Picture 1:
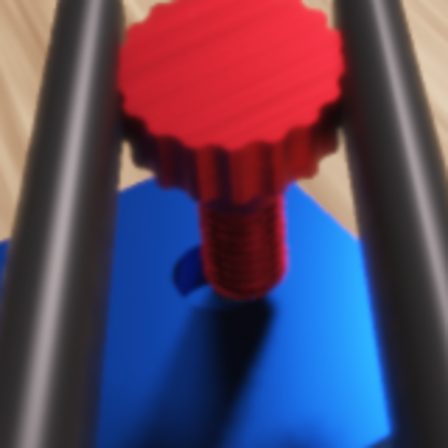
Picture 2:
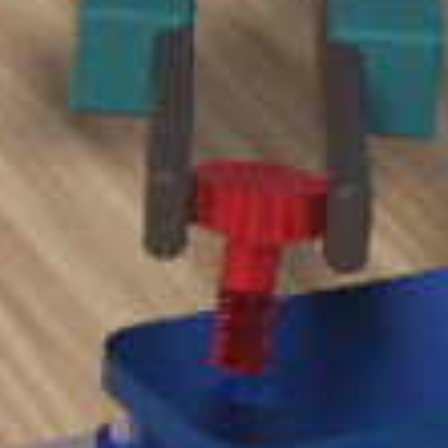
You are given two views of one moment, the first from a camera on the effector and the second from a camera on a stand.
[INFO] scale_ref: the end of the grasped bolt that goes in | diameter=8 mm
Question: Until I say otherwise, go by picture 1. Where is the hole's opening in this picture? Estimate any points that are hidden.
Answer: [220, 273]

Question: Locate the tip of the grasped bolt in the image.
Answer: [245, 265]

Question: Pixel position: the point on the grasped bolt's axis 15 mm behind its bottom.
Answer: [236, 155]

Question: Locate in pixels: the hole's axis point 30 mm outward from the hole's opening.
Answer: [209, 2]

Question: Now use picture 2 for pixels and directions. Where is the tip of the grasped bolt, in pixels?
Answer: [236, 366]

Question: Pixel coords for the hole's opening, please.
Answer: [252, 389]

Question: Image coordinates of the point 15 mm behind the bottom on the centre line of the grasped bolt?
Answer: [250, 259]

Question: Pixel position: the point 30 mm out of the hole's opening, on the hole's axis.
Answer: [272, 186]

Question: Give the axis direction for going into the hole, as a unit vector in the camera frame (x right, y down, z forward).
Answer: [-0.06, 0.91, 0.40]

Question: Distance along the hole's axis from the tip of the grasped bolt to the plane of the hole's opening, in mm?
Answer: 2.4 mm

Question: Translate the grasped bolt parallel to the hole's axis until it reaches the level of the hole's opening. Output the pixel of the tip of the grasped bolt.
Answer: [235, 382]

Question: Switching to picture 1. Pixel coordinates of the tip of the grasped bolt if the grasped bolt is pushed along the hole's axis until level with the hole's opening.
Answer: [246, 285]

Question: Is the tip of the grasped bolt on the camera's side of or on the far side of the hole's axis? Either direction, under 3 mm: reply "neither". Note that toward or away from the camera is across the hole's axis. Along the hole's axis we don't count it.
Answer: neither

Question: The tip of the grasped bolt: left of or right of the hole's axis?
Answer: Right

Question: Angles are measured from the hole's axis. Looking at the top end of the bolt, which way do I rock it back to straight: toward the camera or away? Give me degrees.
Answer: Away from the camera, 10°

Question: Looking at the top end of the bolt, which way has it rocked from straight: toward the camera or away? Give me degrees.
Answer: Toward the camera, 10°

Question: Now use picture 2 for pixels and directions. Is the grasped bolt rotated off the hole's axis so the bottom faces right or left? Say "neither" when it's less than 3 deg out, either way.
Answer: neither
